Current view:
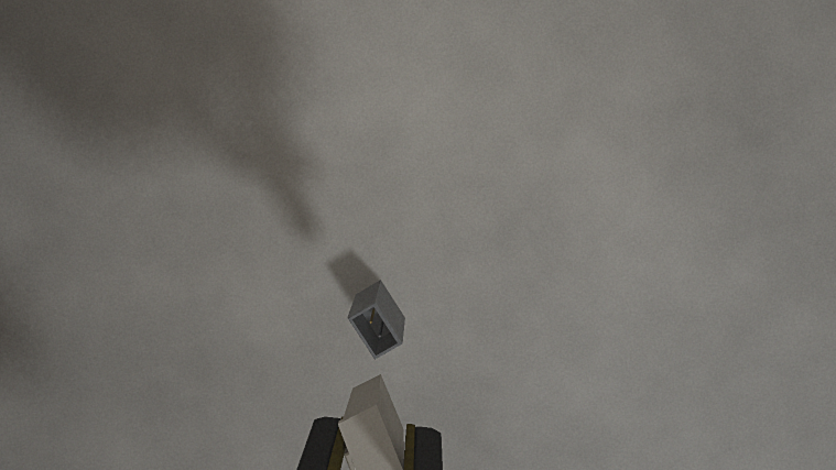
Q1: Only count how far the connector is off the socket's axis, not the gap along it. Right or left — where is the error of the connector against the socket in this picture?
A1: Right
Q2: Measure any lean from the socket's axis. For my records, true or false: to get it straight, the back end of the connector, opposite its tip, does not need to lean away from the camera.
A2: False
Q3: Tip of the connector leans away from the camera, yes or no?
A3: Yes
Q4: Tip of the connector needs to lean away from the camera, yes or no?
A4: No
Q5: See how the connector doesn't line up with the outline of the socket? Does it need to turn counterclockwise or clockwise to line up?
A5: counterclockwise
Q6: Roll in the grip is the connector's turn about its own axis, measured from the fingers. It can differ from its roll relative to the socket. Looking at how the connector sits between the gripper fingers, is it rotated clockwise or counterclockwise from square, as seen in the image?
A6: Counterclockwise
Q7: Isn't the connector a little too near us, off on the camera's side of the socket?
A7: No
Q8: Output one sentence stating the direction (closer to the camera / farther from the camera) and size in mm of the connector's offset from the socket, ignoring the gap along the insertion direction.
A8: The connector is 2.1 mm farther from the camera.
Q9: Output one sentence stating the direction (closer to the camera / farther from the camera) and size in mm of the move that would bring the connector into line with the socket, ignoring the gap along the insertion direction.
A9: Move it 2.1 mm closer to the camera.
